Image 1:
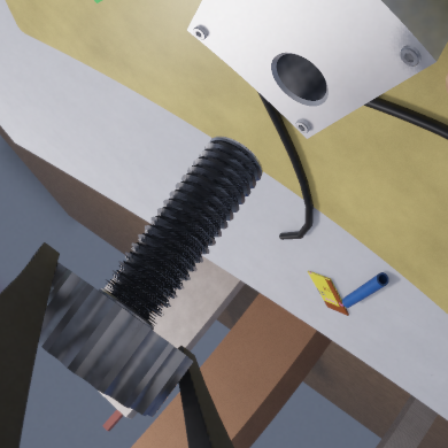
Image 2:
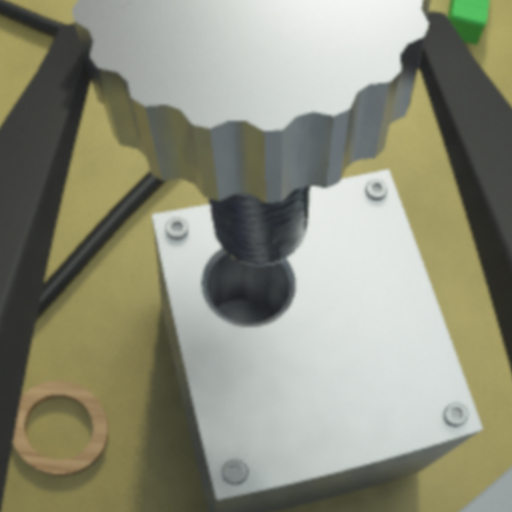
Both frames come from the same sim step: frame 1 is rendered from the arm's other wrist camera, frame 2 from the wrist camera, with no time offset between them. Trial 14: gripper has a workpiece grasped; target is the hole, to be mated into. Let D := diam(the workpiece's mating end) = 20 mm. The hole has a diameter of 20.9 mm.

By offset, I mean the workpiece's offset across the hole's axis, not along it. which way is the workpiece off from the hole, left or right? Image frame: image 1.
right
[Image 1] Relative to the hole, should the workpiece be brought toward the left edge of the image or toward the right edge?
It should be brought toward the left edge.
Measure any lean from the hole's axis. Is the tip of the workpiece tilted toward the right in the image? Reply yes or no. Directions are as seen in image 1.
no
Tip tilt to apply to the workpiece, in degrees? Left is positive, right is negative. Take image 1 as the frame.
-4.5°
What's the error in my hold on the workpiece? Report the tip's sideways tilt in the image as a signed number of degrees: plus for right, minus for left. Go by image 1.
-4.5°
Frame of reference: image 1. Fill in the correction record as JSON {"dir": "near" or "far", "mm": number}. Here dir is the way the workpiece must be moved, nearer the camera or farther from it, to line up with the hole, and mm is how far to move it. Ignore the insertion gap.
{"dir": "far", "mm": 3.0}
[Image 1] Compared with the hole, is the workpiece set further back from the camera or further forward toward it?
Further forward
